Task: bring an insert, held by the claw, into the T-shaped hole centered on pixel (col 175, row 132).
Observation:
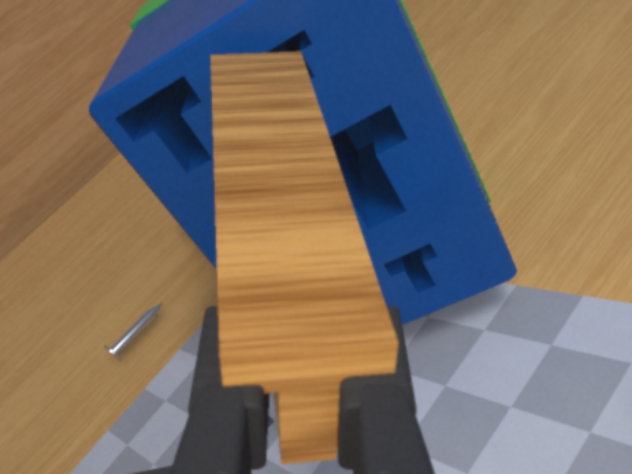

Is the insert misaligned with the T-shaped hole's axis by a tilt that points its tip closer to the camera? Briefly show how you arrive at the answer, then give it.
Tip at [258, 97]
50 mm back along its center line: [273, 189]
If it were straight, that would be at [246, 191]
The difference has a component of 7.9 px closer to the camera
At about 4.21 px/mm, that's 7.9 / 4.21 = 1.9 mm
Its back end leans asin(1.9 / 50) = 2° that way, so its tip points farther from the camera
Final answer: No
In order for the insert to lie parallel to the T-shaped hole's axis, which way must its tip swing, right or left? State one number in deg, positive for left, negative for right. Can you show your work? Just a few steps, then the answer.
Tip at [258, 97]
50 mm back along its center line: [273, 189]
If it were straight, that would be at [246, 191]
The difference has a component of 24.7 px right
At about 4.76 px/mm, that's 24.7 / 4.76 = 5.2 mm
Its back end leans asin(5.2 / 50) = 6° that way, so its tip points left
Final answer: -6
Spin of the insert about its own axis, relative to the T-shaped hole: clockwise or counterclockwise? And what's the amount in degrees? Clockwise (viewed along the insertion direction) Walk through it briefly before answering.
Across its tip, its midline runs from [214, 99] to [301, 95]
Matched to the T-shaped hole, that would run from [222, 120] to [295, 74]
So it's rolled about 30° clockwise
Final answer: 30° clockwise
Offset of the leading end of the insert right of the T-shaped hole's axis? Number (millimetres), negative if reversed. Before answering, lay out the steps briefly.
Tip at [258, 97], T-shaped hole at [175, 132]
Gap along the axis ≈ 8.0 mm
Pushed straight in, it lands at [259, 86]
Its miss has a component of 71.8 px right
Scale that way ≈ 3.61 px/mm
Offset = 71.8 / 3.61 = 19.9 mm
Final answer: +19.9
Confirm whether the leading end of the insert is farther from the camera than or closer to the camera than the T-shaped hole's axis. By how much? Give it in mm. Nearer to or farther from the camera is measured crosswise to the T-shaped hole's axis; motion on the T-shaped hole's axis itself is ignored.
20.3 mm closer
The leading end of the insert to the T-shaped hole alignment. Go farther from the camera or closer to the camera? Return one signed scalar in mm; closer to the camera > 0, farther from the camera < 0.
-20.3
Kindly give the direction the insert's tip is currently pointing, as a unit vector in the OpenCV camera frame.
[-0.11, -0.65, 0.75]
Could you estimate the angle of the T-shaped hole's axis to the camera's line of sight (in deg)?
27
